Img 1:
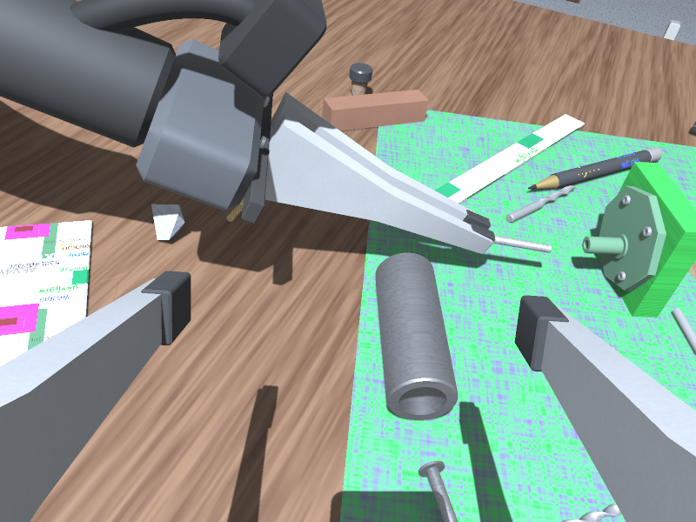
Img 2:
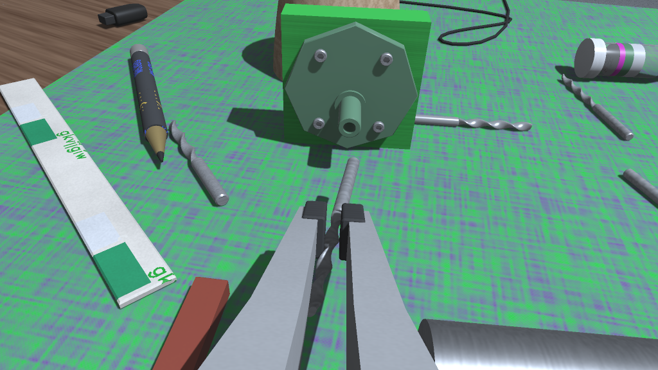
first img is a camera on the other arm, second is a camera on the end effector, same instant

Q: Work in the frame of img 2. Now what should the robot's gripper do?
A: Swing the held cutter's tail end 7.7° right and 3.2° to the far side, pivoting on its leading end. Move the held cutter 2 mm left and 2 mm to the near side. Then push it straight in.
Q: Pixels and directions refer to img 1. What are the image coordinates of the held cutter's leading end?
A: [550, 249]
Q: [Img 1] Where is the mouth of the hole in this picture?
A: [586, 244]
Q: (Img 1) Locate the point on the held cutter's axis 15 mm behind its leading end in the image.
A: [522, 244]
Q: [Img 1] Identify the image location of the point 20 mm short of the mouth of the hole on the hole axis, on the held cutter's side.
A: [549, 243]
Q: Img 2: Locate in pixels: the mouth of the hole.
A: [349, 128]
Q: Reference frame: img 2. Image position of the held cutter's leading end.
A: [353, 161]
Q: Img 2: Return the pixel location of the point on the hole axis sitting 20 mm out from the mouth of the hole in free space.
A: [348, 156]
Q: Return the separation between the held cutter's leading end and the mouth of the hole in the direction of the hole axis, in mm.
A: 19
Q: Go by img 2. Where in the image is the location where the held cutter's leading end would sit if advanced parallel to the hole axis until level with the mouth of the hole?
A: [354, 133]
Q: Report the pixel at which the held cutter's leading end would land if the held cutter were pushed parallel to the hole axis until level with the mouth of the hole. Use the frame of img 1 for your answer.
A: [585, 250]
